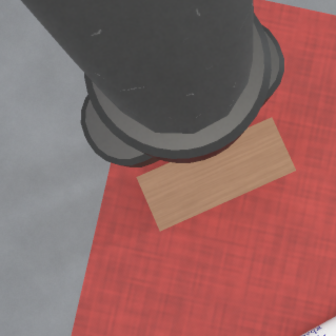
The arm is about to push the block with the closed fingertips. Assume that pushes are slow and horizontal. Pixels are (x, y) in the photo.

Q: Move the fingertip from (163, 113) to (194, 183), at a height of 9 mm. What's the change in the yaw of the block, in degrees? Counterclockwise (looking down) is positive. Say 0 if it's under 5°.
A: 25
